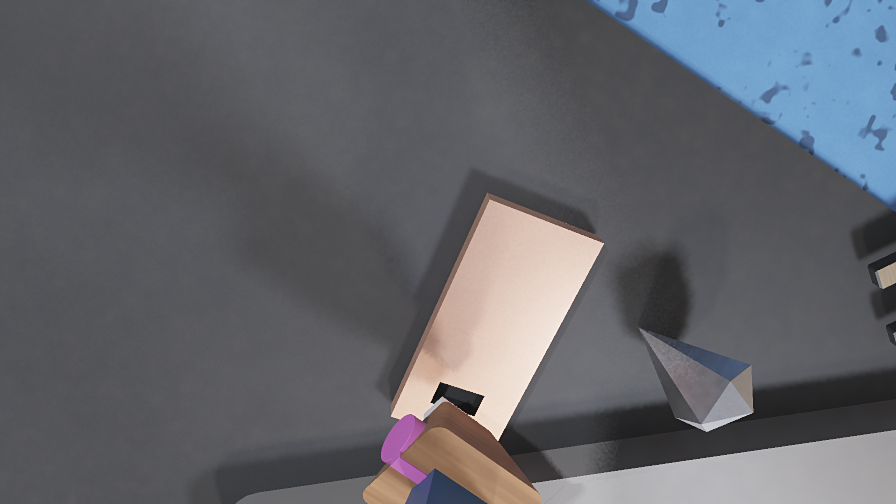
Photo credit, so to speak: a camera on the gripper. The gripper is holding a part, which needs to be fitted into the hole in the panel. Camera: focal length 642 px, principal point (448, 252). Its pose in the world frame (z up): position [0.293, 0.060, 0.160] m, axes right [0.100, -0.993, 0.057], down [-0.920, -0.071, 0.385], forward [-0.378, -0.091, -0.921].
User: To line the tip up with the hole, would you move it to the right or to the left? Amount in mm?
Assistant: Right, 2 mm

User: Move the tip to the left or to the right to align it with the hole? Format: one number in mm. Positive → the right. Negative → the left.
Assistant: 2

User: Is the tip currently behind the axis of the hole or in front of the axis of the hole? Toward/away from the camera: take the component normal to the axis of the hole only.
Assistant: In front

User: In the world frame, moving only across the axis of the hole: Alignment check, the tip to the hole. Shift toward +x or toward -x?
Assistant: -x

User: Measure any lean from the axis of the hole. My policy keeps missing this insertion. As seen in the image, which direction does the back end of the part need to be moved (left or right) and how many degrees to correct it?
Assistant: Right, 3 degrees

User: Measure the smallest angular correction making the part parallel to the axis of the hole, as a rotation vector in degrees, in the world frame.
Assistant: [3, 2, 0]

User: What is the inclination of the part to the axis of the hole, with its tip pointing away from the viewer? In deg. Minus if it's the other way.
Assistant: -1

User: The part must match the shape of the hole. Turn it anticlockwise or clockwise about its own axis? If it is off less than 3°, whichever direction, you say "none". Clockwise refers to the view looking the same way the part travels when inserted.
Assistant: Anticlockwise

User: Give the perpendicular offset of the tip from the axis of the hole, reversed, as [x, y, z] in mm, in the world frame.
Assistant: [-1.4, -2.4, 0.0]

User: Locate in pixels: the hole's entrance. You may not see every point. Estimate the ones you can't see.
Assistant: (457, 399)

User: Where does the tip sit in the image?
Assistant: (451, 417)

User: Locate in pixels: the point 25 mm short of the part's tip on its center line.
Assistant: (452, 485)

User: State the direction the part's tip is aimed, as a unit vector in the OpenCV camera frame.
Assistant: [0.00, -0.41, 0.91]

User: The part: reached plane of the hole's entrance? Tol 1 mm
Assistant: No

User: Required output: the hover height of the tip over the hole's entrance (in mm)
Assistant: 10 mm

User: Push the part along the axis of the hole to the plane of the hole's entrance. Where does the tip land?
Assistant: (449, 394)
